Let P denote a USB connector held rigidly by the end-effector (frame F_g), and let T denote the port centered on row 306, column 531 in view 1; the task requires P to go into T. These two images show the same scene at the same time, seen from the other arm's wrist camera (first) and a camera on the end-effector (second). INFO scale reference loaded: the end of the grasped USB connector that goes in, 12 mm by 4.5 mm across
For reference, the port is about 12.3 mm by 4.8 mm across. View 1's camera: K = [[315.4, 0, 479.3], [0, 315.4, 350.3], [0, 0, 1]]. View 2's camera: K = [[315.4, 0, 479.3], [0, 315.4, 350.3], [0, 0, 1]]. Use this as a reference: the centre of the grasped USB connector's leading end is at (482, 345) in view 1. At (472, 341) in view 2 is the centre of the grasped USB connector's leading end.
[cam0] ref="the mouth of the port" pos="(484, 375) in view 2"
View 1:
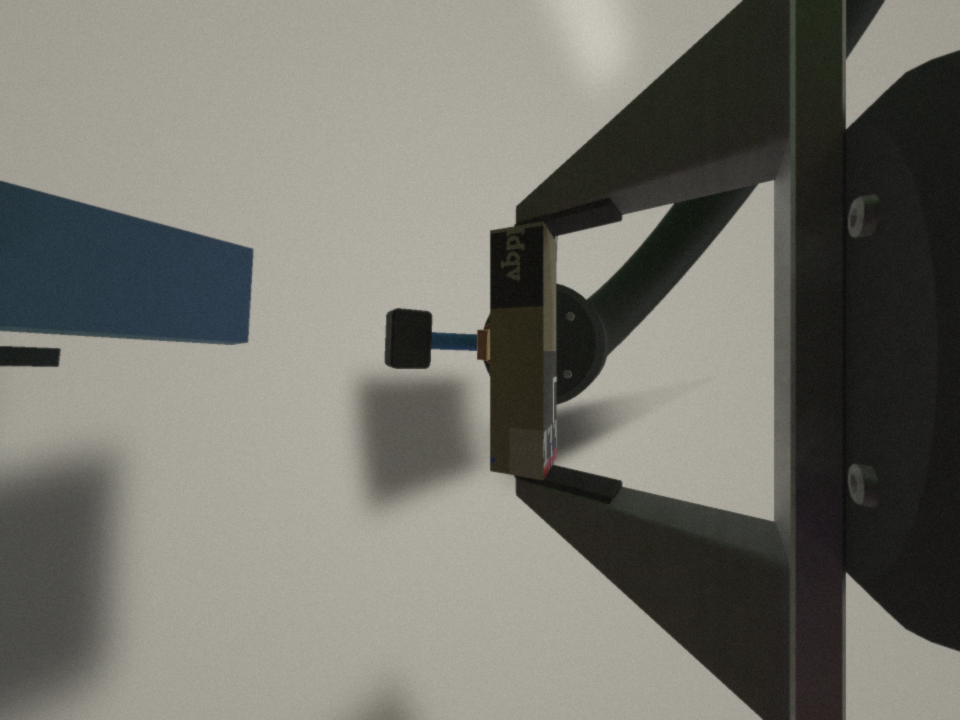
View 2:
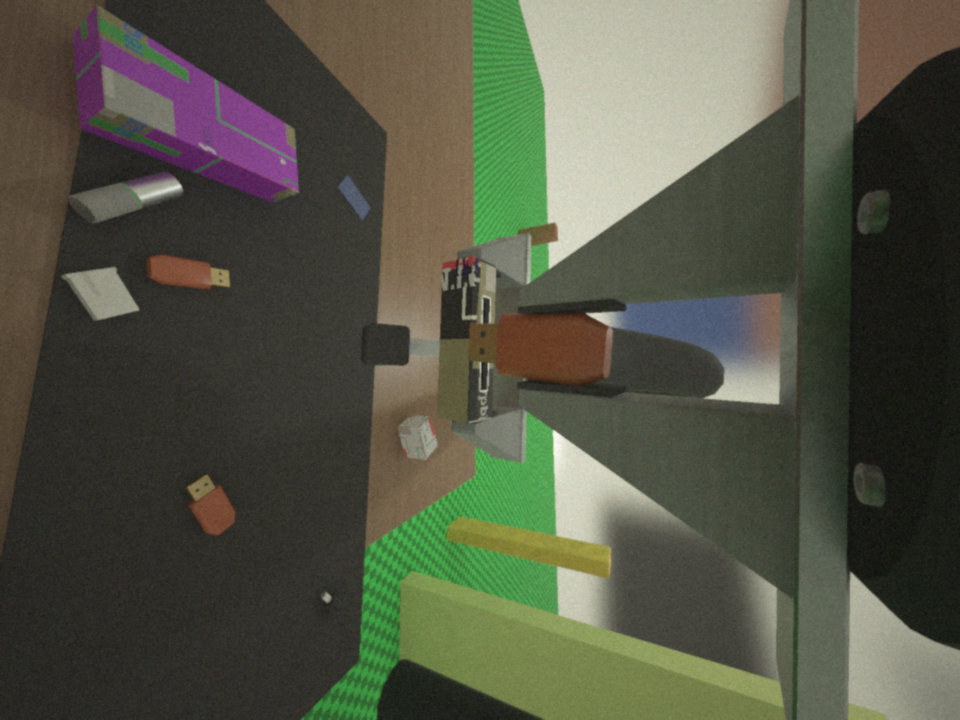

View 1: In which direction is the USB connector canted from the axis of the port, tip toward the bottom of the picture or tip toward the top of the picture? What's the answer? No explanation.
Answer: Down
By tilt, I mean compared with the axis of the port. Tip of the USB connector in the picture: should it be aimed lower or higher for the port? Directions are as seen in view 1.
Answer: higher
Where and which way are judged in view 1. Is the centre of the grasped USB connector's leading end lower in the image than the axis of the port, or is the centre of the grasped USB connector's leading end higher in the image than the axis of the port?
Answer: Lower
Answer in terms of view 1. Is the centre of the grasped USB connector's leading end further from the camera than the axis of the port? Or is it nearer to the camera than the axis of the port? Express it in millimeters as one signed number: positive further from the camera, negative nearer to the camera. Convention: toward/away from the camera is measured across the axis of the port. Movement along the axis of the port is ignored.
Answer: 20.0
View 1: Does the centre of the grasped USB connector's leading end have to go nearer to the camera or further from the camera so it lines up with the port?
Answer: Nearer
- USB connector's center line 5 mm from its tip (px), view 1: (487, 344)
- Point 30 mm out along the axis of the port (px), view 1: (550, 316)
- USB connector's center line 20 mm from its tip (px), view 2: (526, 346)
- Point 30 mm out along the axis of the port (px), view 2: (553, 379)
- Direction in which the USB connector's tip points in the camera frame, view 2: [-0.78, -0.08, 0.61]
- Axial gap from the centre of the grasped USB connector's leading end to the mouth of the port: 12.3 mm
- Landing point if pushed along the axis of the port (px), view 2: (445, 342)
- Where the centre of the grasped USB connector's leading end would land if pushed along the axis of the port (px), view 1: (467, 344)
